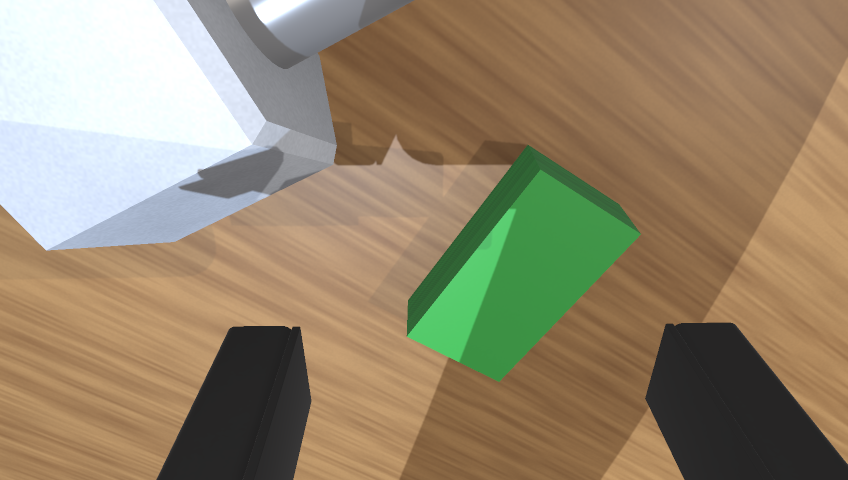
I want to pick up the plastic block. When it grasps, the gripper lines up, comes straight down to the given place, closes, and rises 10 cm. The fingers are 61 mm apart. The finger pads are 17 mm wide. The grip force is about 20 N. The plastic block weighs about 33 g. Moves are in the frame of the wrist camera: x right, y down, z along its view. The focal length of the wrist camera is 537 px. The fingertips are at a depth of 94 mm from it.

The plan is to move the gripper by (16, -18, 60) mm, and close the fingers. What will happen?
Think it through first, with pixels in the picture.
Open fingertips: (407, 253) and (619, 252)
Their height above the table: 8 mm
Way in: clear.
The fingers overlap it by 10 mm from their tips.
Width at the pads: 48 mm
Once gripped, the pads press on it about 5° from head-on.
Weight: about 33 g
Center of mass: (512, 270), 6 mm horizontally from the middle of where it's gripped
The pads can hold that.
Answer: It's held firmly, and lifts cleanly.

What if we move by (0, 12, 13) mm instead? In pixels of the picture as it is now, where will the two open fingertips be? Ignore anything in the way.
(320, 410) and (627, 408)

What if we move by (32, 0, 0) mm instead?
(487, 364) and (834, 361)

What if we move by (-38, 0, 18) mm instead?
(141, 344) and (434, 342)

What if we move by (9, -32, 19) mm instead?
(370, 190) and (660, 188)
